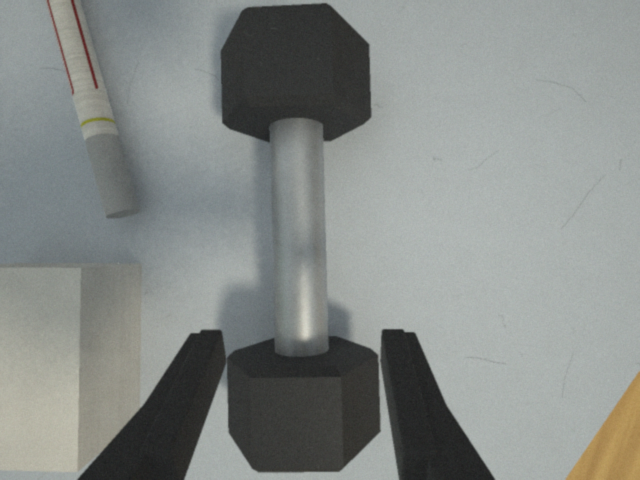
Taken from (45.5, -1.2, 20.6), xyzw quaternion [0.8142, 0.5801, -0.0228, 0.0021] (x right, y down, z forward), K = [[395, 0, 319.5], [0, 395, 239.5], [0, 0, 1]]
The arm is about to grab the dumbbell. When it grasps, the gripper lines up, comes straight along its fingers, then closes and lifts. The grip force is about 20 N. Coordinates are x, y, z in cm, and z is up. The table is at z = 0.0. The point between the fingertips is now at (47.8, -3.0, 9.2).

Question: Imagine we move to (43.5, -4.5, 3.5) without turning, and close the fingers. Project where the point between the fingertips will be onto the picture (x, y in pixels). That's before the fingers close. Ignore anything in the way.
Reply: (247, 229)

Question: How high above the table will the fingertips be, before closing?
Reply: 3.5 cm

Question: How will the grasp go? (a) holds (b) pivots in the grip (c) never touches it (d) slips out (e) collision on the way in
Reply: e

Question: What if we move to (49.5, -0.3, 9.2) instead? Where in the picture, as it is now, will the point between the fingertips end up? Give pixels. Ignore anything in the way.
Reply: (410, 372)

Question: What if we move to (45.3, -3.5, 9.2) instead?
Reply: (256, 266)

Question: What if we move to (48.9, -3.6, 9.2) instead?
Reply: (293, 389)

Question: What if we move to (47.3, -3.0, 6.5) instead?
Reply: (302, 312)
